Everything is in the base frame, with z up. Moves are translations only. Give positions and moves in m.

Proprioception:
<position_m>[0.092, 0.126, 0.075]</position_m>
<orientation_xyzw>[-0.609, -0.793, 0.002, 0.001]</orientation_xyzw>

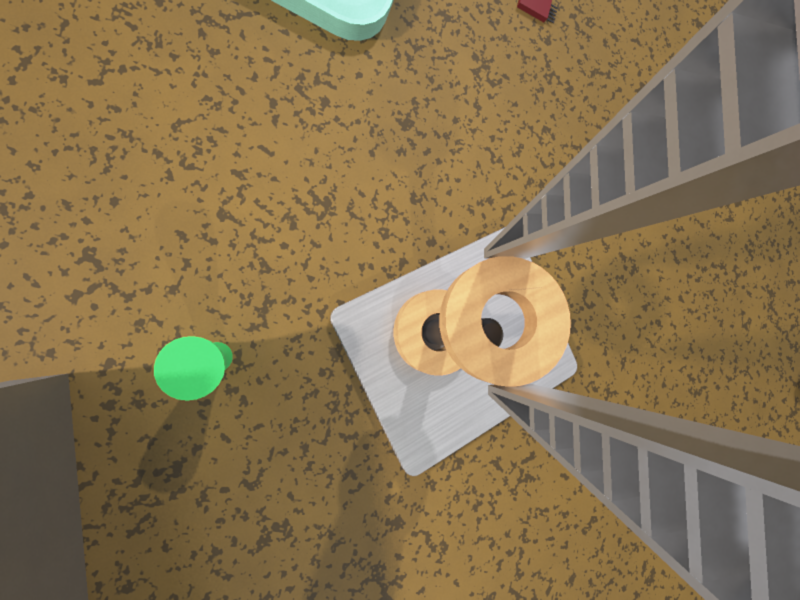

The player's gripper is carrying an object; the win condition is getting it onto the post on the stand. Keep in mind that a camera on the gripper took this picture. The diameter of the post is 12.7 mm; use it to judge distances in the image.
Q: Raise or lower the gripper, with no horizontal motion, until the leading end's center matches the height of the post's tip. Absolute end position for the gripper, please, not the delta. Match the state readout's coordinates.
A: [0.092, 0.126, 0.069]
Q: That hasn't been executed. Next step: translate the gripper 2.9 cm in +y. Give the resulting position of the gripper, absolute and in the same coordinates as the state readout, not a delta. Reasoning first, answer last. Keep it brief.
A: Now at [0.092, 0.126, 0.075]
Move by [0.000, 0.029, 0.000]
x: 0.092 + 0.000 = 0.092
y: 0.126 + 0.029 = 0.155
z: 0.075 + 0.000 = 0.075
Answer: [0.092, 0.155, 0.075]
